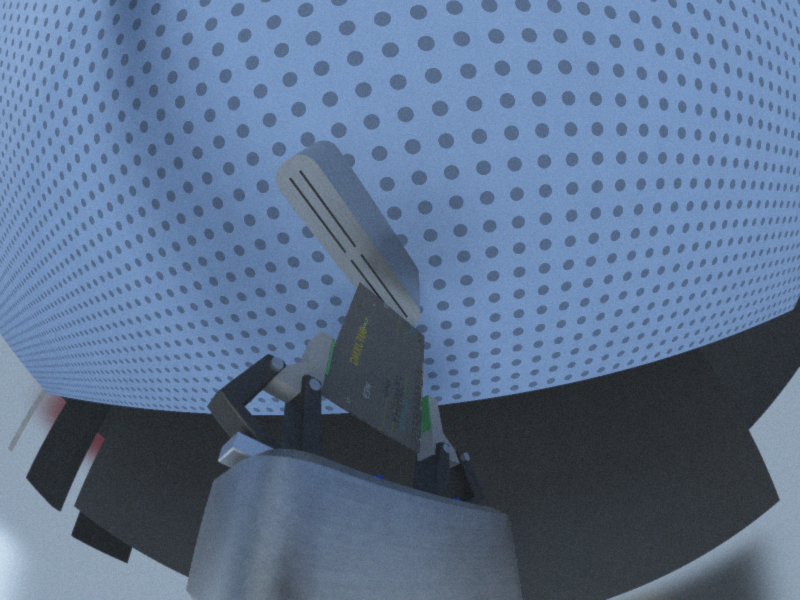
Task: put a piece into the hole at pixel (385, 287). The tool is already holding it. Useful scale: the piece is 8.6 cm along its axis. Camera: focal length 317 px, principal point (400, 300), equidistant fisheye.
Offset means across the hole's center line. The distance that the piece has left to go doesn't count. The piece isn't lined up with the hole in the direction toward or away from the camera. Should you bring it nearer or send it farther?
Nearer
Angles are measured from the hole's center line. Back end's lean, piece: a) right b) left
b
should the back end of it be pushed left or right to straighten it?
right
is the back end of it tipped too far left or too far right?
left
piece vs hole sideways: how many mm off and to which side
6.1 mm, right
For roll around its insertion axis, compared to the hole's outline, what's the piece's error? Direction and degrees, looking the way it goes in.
Counterclockwise 16.6°
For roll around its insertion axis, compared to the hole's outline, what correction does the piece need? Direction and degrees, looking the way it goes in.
Clockwise 16.6°
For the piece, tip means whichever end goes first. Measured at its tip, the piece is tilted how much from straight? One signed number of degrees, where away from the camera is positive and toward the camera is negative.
+5.3°
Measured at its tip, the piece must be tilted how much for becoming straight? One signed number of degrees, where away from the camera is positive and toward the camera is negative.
-5.3°
